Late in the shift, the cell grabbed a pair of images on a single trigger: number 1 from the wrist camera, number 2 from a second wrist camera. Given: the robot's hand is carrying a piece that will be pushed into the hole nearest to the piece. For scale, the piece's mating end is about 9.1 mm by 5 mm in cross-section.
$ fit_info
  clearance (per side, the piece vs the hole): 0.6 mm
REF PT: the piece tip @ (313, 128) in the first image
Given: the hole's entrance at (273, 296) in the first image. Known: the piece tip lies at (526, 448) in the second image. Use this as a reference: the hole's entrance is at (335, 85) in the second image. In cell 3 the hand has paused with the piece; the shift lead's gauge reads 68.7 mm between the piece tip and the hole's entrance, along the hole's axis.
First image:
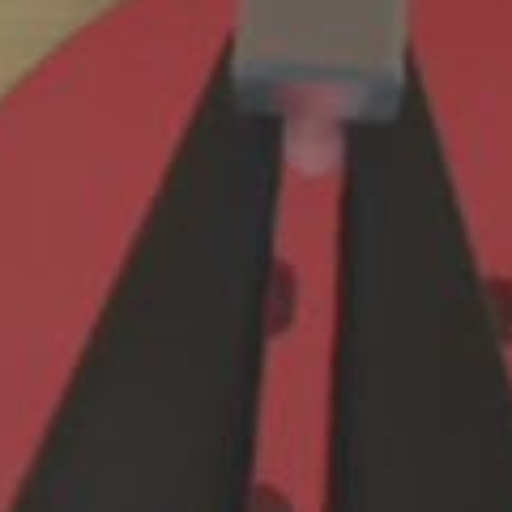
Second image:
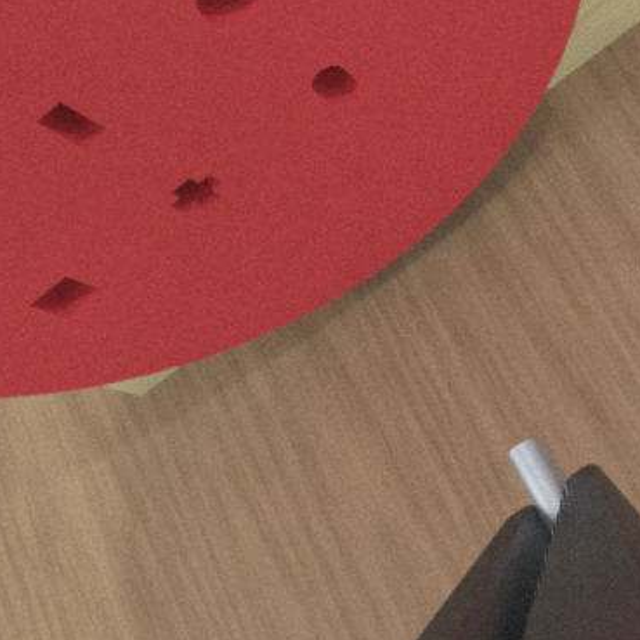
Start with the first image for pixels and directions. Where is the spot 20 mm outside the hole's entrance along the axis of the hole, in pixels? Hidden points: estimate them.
(272, 266)

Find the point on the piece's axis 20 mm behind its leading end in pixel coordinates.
(318, 64)

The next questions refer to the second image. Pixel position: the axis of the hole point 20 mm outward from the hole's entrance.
(389, 176)

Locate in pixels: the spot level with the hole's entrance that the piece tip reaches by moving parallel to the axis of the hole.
(329, 109)

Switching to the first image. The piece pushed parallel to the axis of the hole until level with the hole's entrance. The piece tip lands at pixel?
(303, 271)

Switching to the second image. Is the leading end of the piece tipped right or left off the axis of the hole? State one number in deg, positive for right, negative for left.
0

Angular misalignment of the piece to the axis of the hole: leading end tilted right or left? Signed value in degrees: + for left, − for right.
0

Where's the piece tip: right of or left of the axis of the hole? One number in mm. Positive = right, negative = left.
-3

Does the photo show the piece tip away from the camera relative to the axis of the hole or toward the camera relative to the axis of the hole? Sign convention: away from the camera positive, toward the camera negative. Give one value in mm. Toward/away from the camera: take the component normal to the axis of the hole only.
4

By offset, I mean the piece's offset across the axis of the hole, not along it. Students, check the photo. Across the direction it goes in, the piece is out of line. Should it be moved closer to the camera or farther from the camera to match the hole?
Closer

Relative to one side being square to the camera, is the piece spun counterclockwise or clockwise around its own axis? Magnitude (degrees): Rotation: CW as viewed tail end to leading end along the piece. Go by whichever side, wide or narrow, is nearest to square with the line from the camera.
14° counterclockwise
